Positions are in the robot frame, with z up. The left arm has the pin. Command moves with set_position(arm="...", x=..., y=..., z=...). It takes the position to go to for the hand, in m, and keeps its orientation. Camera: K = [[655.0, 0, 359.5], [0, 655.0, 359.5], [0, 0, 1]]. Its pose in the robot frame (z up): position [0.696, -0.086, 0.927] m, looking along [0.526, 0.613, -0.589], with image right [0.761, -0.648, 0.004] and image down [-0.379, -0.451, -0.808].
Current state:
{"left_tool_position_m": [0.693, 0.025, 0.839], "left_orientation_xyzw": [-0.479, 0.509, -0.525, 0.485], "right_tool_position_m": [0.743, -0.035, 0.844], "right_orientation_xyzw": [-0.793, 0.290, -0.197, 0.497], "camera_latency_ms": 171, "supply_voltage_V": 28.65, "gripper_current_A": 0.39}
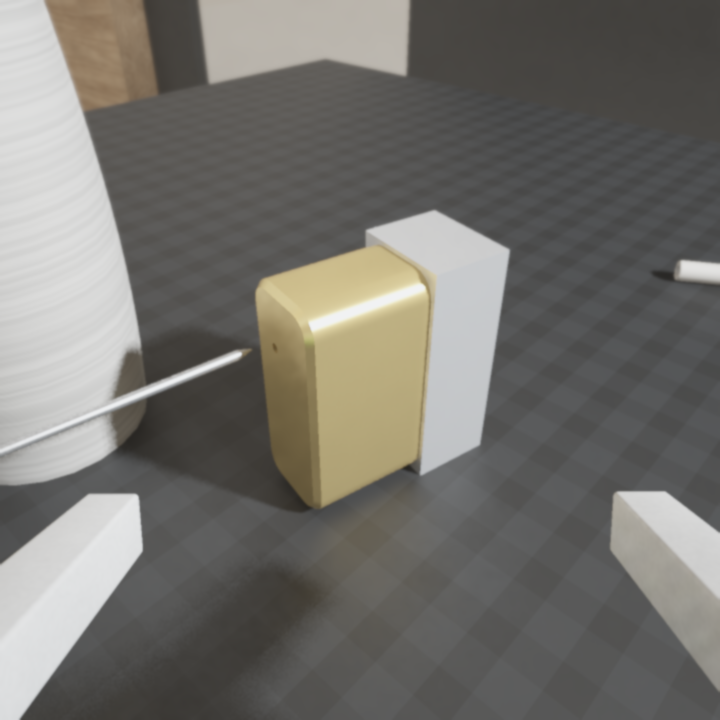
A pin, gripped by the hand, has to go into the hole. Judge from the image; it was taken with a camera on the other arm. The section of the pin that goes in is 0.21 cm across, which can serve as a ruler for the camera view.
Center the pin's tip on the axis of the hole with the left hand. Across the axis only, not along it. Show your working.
Now at [0.693, 0.025, 0.839]
Move by [0.000, -0.001, -0.001]
x: 0.693 + 0.000 = 0.693
y: 0.025 - 0.001 = 0.024
z: 0.839 - 0.001 = 0.838
Answer: set_position(arm="left", x=0.693, y=0.024, z=0.838)
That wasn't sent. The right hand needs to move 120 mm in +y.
set_position(arm="right", x=0.743, y=0.085, z=0.844)
